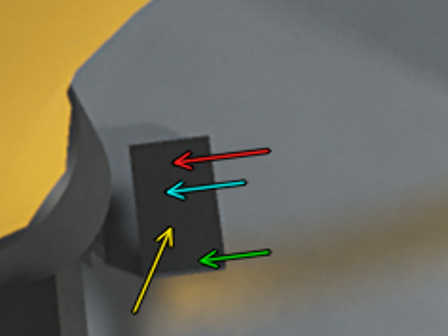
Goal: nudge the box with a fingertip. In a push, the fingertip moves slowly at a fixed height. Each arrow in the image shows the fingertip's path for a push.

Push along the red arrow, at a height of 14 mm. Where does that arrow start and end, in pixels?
From (268, 150) to (175, 162)

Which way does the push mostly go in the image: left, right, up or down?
left

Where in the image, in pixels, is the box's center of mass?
(177, 208)

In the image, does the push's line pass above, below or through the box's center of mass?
Above it

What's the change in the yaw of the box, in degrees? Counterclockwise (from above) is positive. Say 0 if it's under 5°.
31
